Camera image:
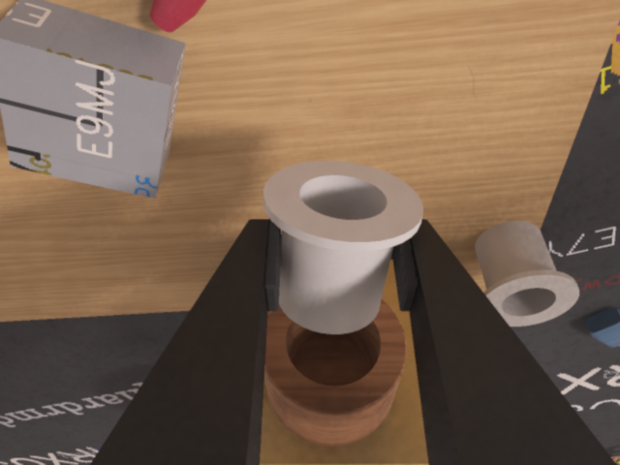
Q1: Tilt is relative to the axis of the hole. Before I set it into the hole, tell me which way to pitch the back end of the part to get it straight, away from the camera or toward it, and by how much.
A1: Toward the camera by 15°
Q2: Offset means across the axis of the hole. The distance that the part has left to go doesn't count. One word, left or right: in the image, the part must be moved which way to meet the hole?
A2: right
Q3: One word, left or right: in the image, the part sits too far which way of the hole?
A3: left
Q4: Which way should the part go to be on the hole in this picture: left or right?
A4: right
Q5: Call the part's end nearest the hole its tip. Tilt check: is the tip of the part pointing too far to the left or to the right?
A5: left
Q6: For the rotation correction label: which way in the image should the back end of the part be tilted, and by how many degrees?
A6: Left, 4°
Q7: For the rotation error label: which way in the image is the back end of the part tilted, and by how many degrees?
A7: Right, 4°
